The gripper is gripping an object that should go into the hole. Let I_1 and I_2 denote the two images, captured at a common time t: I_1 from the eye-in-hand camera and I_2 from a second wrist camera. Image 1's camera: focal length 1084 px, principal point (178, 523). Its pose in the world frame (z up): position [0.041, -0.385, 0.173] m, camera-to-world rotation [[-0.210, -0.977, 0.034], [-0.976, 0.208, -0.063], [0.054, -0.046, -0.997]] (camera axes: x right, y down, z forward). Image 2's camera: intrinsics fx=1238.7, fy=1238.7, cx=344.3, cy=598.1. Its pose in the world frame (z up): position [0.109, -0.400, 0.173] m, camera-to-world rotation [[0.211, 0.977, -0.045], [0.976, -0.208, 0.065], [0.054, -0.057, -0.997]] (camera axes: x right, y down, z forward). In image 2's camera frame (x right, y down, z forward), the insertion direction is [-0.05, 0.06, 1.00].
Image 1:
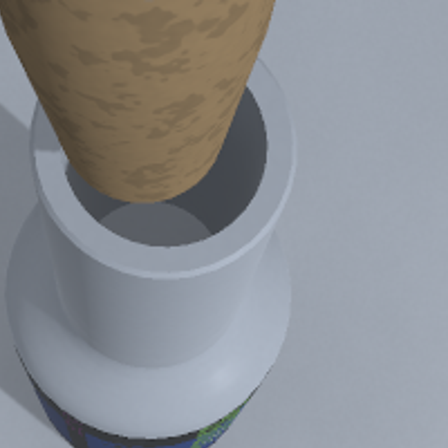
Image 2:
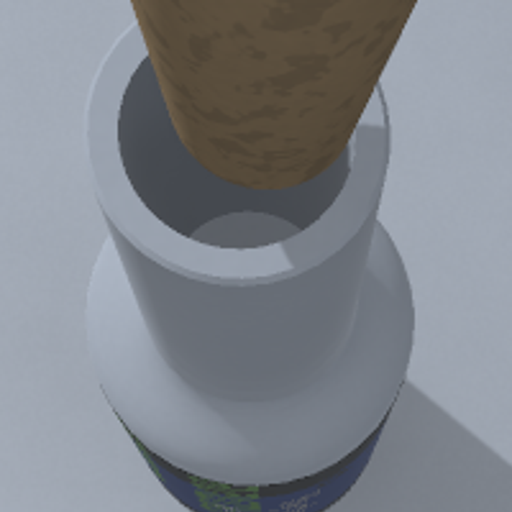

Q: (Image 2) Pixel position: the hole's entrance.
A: (237, 132)
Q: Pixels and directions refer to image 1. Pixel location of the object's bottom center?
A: (141, 121)
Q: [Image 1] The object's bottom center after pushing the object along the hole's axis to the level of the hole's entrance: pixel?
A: (140, 147)
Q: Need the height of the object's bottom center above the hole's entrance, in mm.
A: 4.9 mm
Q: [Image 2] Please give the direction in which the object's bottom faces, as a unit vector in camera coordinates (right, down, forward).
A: [-0.09, 0.05, 0.99]
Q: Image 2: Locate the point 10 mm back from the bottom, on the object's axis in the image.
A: (268, 15)
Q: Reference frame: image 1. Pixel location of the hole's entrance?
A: (164, 144)
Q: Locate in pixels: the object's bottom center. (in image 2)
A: (264, 96)
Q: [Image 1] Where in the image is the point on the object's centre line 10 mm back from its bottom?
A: (139, 54)
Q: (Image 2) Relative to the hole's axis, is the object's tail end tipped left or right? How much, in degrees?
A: Right, 2°
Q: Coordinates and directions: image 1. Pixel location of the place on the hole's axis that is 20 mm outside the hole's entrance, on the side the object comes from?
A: (178, 10)
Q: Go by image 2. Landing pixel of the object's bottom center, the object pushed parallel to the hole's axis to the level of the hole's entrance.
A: (264, 129)
